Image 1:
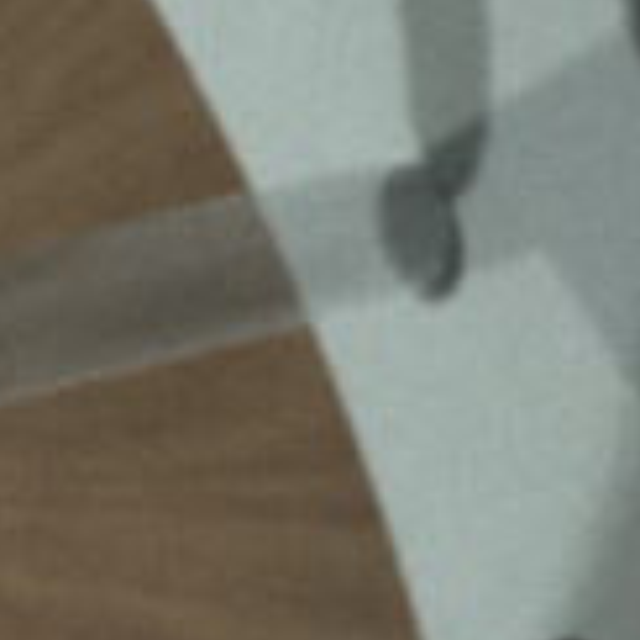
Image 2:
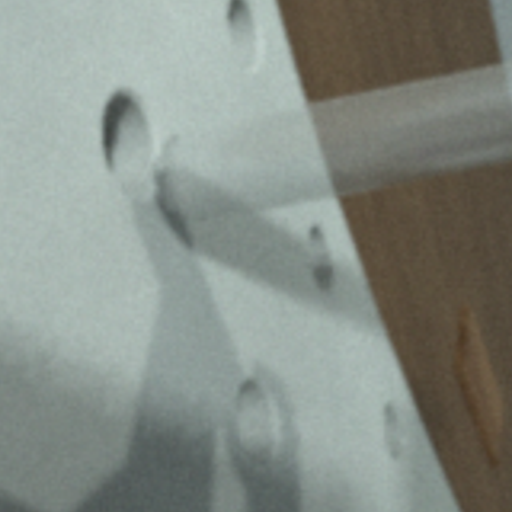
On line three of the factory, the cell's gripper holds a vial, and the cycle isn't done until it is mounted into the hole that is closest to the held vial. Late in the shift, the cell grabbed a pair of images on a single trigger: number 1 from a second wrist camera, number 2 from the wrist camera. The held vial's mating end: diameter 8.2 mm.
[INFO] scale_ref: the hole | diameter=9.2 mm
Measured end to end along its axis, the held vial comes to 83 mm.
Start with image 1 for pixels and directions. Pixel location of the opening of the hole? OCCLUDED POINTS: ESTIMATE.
(416, 230)
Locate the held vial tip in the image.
(433, 218)
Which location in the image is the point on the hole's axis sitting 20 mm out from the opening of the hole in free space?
(197, 331)
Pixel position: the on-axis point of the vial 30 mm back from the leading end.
(56, 313)
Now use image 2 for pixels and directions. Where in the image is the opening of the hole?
(133, 144)
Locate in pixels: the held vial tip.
(159, 183)
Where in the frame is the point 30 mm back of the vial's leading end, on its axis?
(481, 117)
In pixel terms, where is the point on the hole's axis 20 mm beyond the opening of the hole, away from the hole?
(337, 105)
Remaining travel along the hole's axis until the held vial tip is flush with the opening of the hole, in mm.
1.1 mm
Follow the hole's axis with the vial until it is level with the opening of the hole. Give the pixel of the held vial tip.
(148, 185)
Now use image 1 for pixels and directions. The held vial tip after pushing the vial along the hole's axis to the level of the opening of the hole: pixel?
(444, 212)
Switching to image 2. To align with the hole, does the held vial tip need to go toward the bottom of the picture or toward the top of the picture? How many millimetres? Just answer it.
up, 3.8 mm
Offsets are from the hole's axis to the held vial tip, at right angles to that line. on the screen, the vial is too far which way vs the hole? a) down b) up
a
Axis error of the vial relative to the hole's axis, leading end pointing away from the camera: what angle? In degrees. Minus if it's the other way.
-7
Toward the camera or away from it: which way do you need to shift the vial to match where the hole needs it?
Toward
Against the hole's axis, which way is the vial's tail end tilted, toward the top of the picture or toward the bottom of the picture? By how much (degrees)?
up, 1°
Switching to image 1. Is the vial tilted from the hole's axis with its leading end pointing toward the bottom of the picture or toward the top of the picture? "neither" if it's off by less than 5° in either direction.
down
